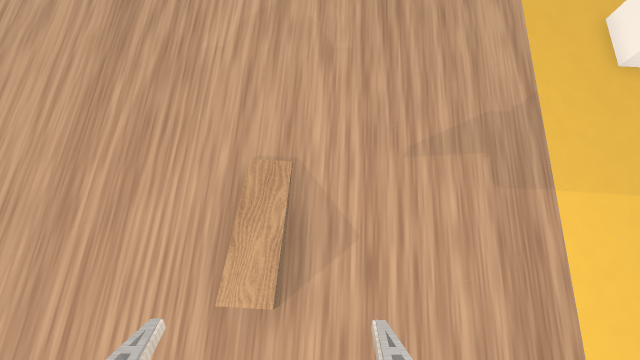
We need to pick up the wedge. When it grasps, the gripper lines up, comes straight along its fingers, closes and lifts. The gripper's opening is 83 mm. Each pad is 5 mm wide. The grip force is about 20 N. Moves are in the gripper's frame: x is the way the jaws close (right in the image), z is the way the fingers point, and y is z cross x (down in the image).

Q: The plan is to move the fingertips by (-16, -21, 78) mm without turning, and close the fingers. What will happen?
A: The fingers miss it, and close on air.
